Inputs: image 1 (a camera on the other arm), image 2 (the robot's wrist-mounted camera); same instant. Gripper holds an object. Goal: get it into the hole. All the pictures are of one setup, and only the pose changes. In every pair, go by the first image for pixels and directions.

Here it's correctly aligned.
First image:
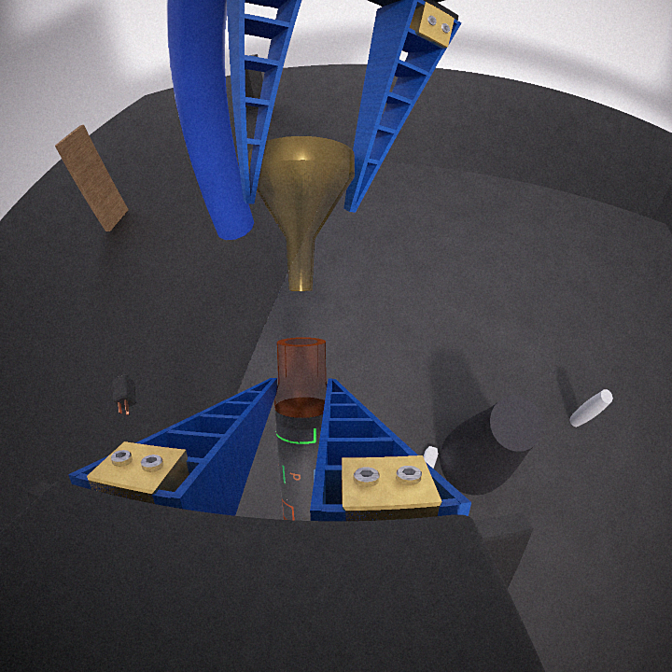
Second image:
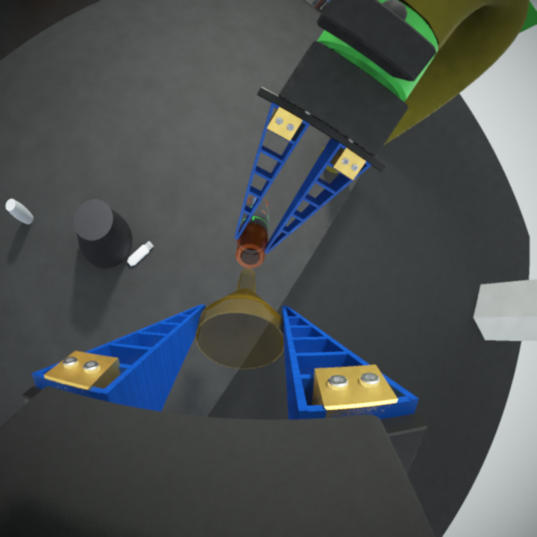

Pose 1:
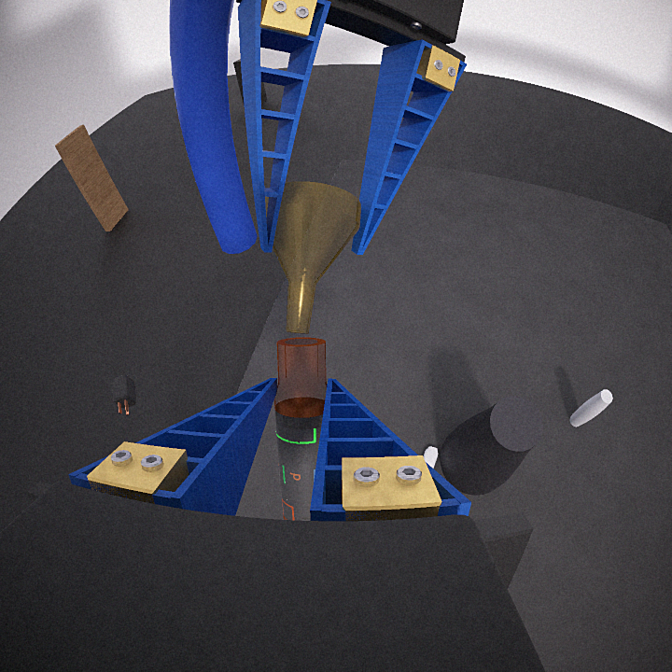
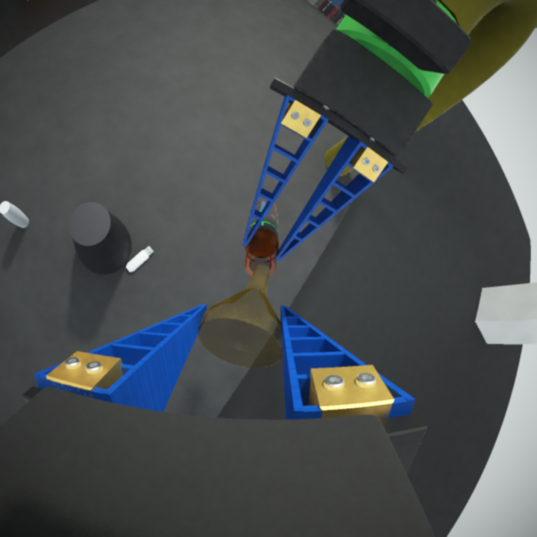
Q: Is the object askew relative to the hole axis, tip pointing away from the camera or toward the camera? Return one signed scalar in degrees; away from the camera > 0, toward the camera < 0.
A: -11

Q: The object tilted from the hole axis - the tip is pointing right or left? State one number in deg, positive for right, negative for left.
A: -6
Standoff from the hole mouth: 4 mm

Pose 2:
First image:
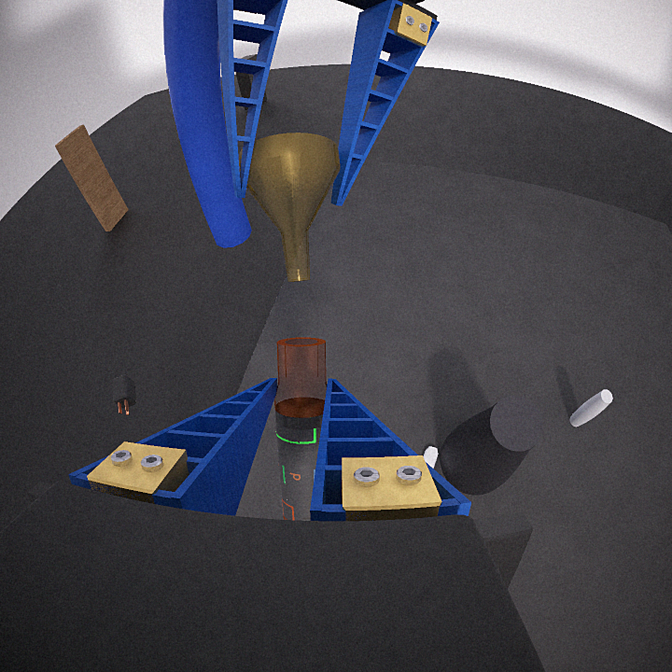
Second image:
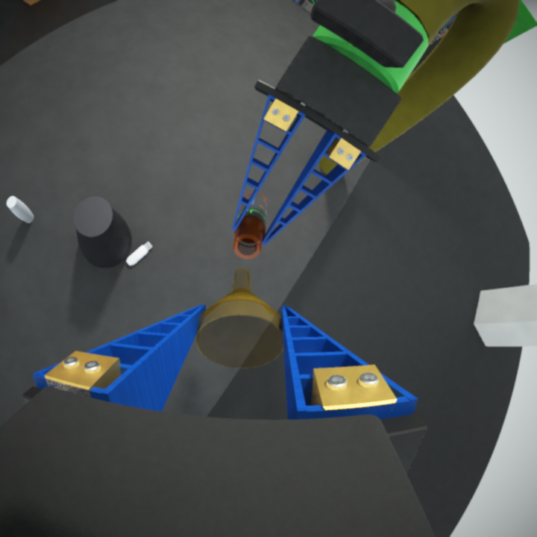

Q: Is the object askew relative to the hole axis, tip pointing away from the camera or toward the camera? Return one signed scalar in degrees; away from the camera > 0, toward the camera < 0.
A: -2

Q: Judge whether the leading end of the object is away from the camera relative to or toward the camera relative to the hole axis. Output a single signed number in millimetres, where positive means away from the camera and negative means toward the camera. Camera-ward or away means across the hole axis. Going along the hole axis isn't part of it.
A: 6

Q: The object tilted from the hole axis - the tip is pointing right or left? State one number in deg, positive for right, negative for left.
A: 5
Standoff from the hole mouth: 27 mm

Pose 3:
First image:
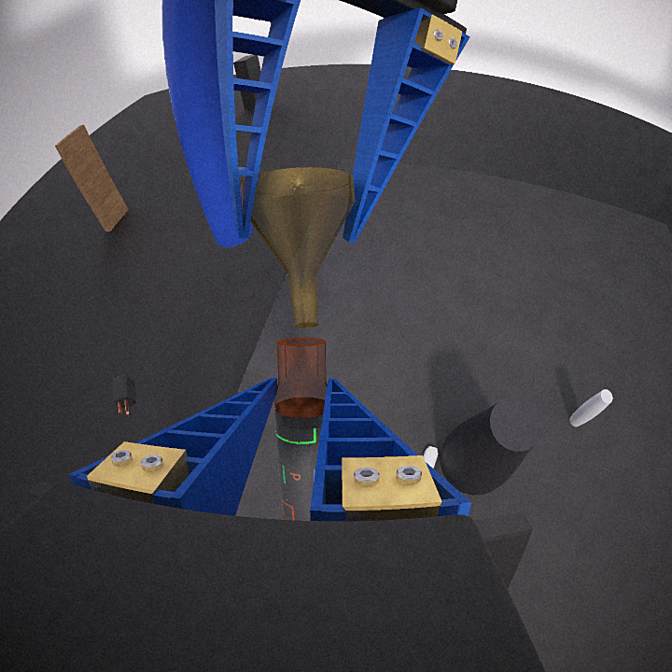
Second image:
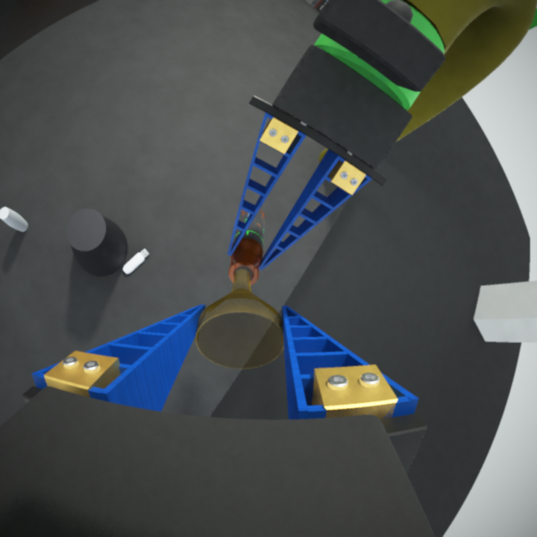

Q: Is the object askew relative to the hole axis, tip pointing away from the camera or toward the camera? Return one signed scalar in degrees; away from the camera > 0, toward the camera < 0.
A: 2

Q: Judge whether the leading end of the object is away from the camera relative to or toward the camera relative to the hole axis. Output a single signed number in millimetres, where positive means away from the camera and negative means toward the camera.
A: -5

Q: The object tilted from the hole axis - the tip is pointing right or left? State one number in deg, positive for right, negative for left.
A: 4
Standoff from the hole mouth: 8 mm
